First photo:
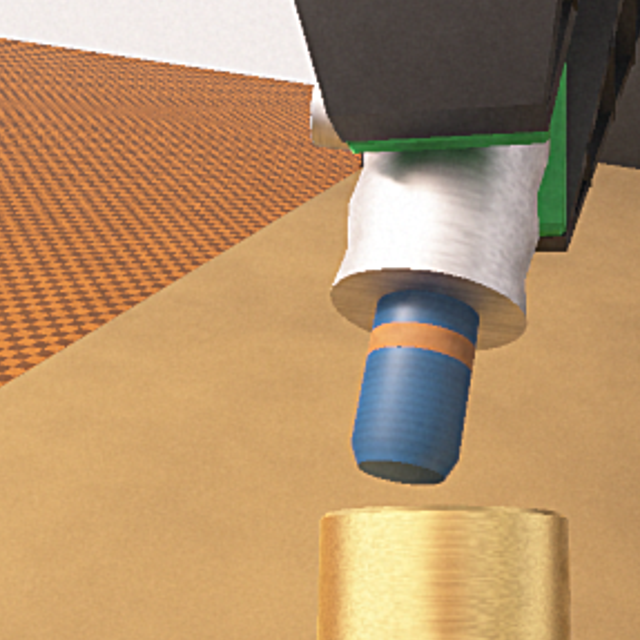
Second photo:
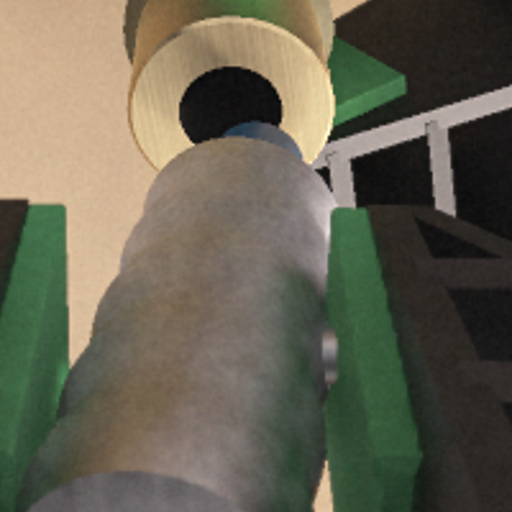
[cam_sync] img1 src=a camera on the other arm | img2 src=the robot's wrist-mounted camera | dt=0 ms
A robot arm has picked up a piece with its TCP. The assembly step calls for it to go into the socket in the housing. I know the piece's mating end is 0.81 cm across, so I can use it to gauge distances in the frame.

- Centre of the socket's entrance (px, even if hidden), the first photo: (444, 515)
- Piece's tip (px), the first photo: (401, 473)
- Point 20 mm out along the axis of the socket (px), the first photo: (444, 261)
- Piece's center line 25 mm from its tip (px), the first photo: (450, 179)
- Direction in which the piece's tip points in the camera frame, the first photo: [-0.15, 0.93, -0.34]
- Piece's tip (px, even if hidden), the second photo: (259, 157)
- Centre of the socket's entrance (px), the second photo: (230, 112)
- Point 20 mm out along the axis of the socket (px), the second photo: (234, 255)
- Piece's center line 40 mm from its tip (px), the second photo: (178, 483)
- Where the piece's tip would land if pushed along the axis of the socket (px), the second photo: (258, 139)
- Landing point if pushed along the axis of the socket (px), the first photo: (400, 513)
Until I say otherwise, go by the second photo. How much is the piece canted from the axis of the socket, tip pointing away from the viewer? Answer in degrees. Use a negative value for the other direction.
8
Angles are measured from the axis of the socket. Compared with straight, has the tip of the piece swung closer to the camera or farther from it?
farther
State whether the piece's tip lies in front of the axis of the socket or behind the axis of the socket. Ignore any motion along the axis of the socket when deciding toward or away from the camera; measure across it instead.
Behind
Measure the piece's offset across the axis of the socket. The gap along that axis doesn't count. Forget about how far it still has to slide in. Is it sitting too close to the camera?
No
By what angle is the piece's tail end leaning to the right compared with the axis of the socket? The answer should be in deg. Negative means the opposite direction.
-8
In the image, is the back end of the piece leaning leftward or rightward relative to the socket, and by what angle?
Leftward, 8°
